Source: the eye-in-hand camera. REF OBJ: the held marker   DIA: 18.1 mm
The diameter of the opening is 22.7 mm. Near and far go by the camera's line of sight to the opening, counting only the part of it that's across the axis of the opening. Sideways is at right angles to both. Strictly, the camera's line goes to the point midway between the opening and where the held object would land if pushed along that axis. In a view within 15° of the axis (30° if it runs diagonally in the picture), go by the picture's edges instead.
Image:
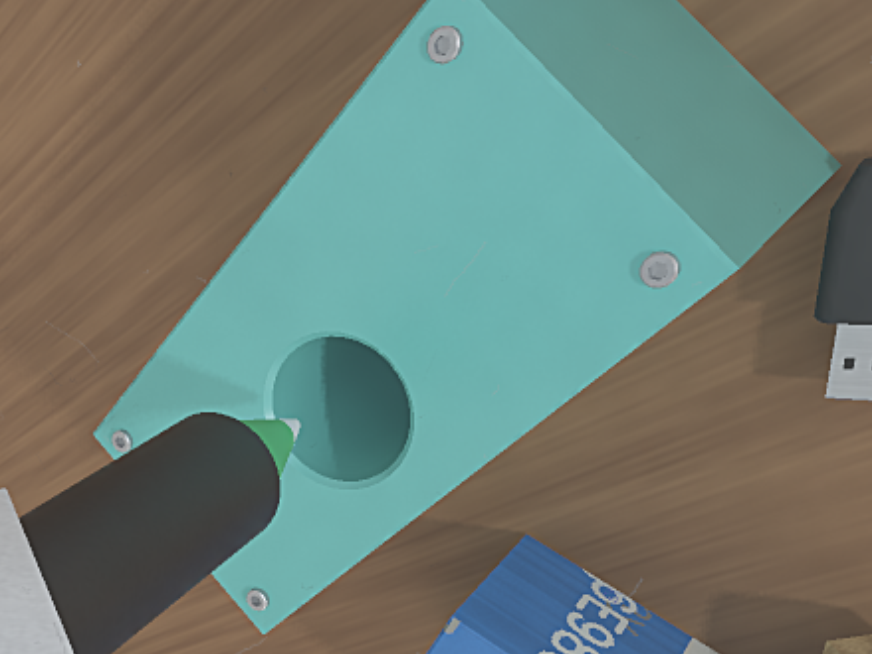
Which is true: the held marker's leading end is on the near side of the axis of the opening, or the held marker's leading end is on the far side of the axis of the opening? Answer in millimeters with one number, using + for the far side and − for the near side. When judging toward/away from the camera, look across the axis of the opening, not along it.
1.0

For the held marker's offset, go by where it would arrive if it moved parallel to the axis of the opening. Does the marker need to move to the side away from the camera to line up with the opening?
No

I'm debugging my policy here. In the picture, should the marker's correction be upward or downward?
Downward

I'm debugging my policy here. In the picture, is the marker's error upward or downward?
Upward

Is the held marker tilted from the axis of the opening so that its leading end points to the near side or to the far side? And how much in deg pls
3° to the far side
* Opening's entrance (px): [335, 413]
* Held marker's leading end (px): [294, 424]
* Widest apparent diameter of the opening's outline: 151 px
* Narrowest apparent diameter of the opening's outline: 131 px
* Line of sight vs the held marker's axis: 33°
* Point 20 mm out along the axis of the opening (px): [265, 461]
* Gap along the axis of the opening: 8.6 mm
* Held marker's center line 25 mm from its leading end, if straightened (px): [197, 489]
